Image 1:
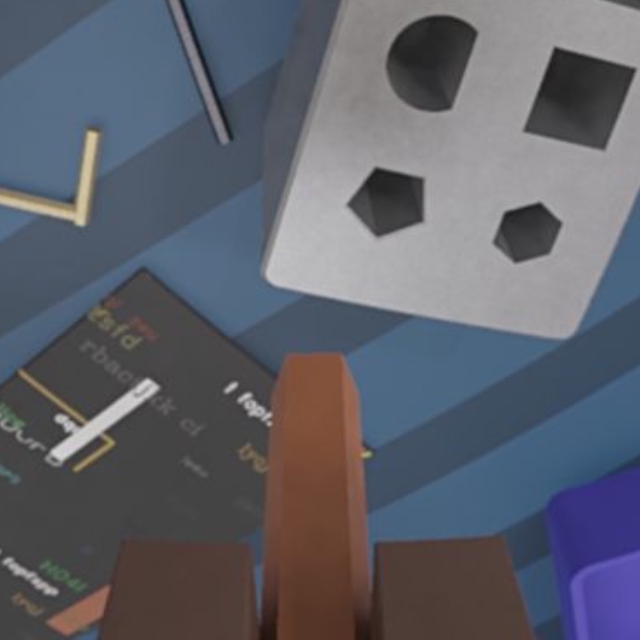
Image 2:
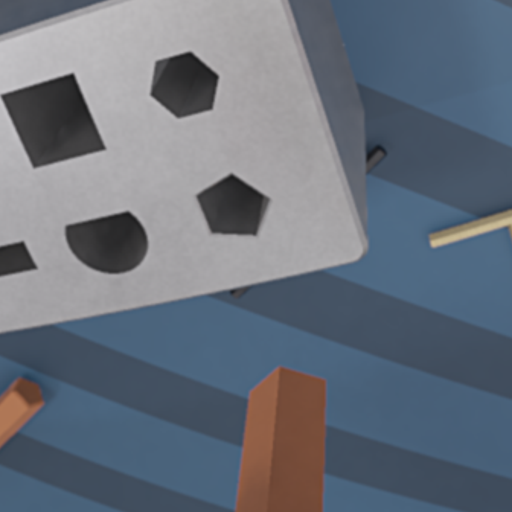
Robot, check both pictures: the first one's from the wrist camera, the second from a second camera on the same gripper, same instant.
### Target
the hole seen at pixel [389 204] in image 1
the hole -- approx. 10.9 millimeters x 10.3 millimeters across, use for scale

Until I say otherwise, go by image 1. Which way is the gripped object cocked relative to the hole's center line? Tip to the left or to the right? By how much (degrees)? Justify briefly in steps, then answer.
Tip at (314, 379)
30 mm back along its center line: (316, 590)
If it were straight, that would be at (330, 592)
The difference has a component of 13.3 px to the left
At about 12.05 px/mm, that's 13.3 / 12.05 = 1.1 mm
Its tail end leans asin(1.1 / 30) = 2° that way, so its tip points to the right
Answer: Right, 2 degrees

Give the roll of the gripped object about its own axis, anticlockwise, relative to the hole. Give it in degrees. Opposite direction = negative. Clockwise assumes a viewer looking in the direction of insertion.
16

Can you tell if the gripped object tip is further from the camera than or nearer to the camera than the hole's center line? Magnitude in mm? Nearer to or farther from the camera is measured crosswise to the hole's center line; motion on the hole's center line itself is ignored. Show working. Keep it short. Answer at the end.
Image 1: tip at (314, 379), hole at (389, 204)
Image 2: tip at (291, 391), hole at (232, 209)
Let g be the gap along the axis, d the offset away from image 1's camera, and s the offset to the right in image 1
s ≈ -11.8 mm
In image 1 it looks 17.0 mm out along the axis: 0.48 g + 0.87 d + 0.08 s = 17.0
In image 2 it looks 19.5 mm out along the axis: 0.53 g - 0.69 d - 0.49 s = 19.5
Solving: g = 30.7 mm, d = 3.7 mm
Answer: Further, 3.7 mm

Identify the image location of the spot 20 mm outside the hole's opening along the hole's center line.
(408, 284)

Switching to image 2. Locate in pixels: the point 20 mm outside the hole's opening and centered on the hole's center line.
(213, 290)

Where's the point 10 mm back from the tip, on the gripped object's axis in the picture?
(287, 454)

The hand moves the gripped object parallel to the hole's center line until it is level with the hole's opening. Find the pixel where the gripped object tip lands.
(304, 249)

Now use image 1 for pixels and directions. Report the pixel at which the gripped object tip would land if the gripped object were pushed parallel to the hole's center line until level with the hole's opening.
(306, 239)
